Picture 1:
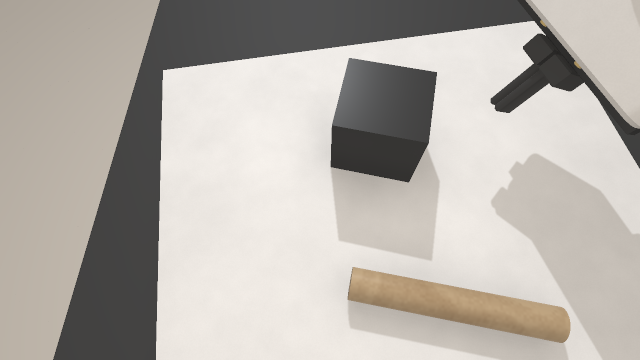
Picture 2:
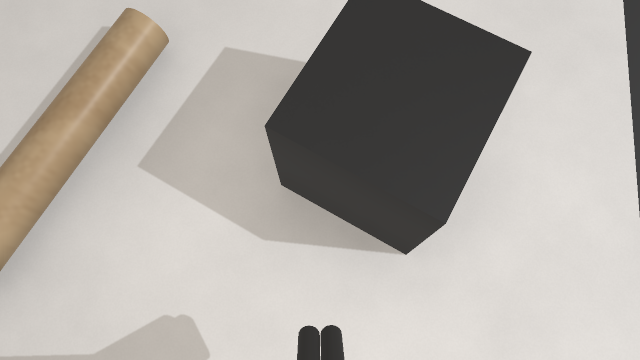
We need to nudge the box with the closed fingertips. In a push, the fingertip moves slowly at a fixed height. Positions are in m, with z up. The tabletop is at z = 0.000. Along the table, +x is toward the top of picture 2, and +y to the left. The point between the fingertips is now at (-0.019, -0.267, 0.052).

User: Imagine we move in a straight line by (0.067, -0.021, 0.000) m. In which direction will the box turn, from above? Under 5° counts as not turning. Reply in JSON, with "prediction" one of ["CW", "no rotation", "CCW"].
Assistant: {"prediction": "no rotation"}

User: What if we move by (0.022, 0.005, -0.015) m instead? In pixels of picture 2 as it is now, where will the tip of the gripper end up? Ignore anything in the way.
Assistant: (306, 277)

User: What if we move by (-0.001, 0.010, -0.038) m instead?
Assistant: (292, 348)
